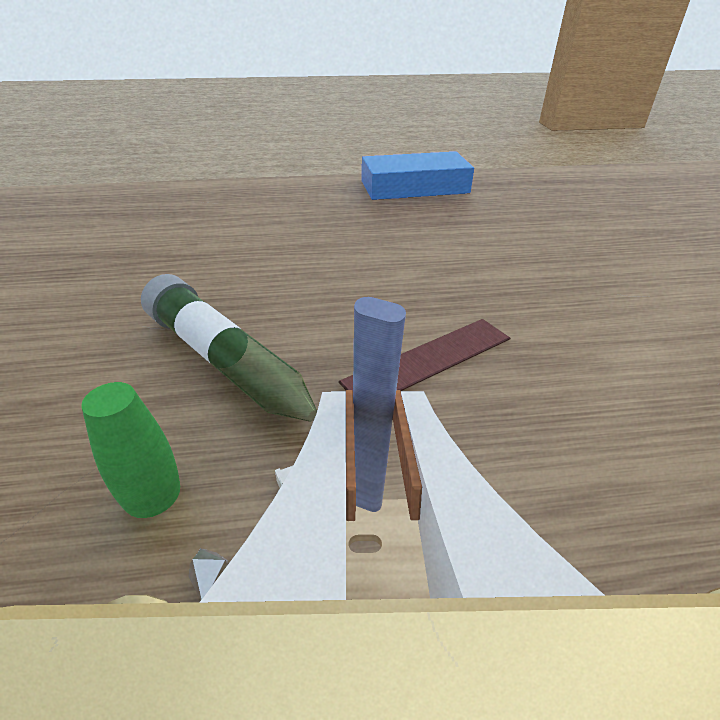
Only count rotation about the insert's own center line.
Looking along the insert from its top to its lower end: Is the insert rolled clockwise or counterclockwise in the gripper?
Clockwise

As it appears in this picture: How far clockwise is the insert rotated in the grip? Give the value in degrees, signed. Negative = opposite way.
21.9
